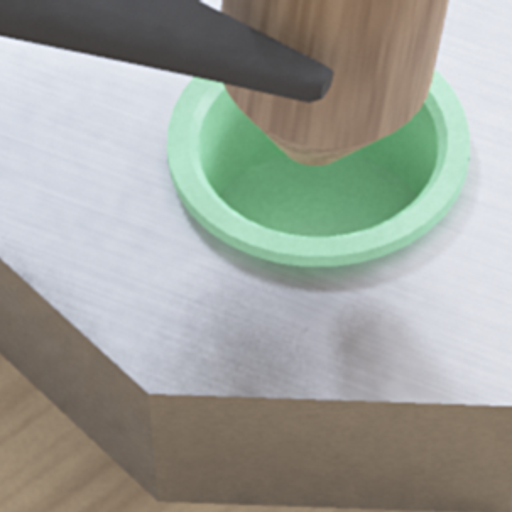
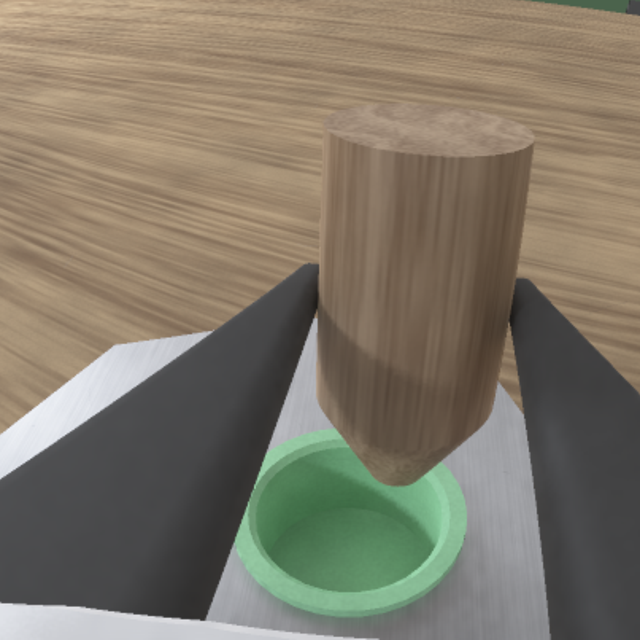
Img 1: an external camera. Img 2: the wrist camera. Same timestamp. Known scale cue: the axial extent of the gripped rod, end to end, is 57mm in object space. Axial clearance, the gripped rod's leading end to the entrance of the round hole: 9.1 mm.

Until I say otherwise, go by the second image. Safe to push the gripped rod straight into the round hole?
No. Tilt the gripped rod's back end 7° closer to the camera, pivoting on its bottom. Shift the gripped rod 7.5 mm left and 2.6 mm closer to the camera. Then guide it straight in.
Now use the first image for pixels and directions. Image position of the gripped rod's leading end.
(312, 137)
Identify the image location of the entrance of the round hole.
(318, 138)
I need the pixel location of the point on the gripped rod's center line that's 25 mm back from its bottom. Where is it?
(332, 14)
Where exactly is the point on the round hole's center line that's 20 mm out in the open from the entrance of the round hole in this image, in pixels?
(318, 33)
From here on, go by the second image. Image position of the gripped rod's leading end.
(396, 468)
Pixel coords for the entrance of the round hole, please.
(349, 510)
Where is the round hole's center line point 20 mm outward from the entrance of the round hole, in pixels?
(350, 433)
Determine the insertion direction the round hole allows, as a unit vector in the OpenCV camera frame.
[0.01, 0.92, 0.40]
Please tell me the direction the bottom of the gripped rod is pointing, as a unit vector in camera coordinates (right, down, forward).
[-0.03, 0.96, 0.29]
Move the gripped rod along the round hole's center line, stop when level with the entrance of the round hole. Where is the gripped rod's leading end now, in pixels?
(393, 500)
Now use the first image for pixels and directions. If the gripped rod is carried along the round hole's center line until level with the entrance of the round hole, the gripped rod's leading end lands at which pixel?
(313, 183)
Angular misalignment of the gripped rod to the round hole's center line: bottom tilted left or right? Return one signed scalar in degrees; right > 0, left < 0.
-6
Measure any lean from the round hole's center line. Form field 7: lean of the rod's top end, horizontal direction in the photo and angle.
Right, 6°
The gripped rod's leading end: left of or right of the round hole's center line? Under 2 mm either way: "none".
none
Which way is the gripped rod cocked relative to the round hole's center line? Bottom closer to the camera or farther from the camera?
Farther
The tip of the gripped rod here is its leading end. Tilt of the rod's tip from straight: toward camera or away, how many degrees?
Away, 4°
